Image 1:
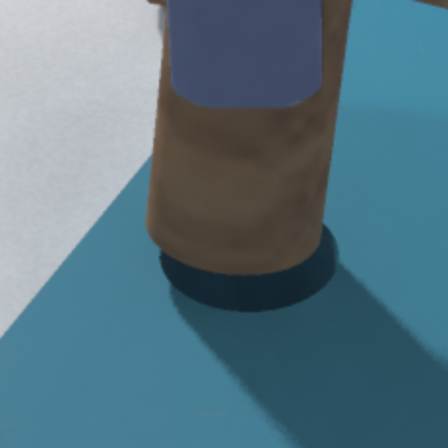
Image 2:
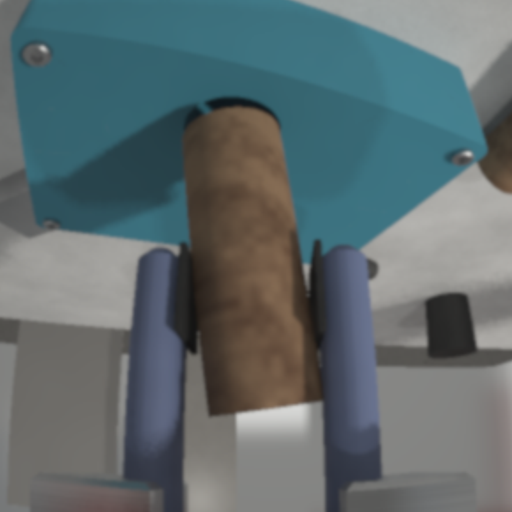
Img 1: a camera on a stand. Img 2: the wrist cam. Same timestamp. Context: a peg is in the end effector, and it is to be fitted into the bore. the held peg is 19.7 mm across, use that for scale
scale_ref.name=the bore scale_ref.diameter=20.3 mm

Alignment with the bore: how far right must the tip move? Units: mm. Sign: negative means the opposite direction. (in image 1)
2
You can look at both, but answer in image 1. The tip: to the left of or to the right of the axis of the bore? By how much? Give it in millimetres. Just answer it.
2 mm left
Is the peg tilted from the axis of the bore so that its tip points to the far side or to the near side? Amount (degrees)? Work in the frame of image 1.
7° to the near side
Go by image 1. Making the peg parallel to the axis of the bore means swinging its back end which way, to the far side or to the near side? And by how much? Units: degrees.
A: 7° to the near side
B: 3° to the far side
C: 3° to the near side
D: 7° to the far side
A
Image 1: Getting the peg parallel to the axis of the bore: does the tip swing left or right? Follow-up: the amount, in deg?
5° right
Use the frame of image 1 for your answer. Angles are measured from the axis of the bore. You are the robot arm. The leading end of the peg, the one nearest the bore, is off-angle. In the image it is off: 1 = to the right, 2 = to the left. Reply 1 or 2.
2
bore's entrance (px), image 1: (249, 253)
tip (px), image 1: (233, 227)
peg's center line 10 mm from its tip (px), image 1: (242, 150)
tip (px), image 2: (231, 137)
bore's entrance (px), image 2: (232, 129)
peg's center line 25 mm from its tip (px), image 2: (245, 253)
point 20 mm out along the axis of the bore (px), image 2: (228, 212)
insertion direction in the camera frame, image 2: [-0.01, -0.94, 0.34]
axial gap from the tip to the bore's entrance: 4 mm
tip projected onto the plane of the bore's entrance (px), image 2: (231, 123)
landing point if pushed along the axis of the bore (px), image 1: (233, 253)
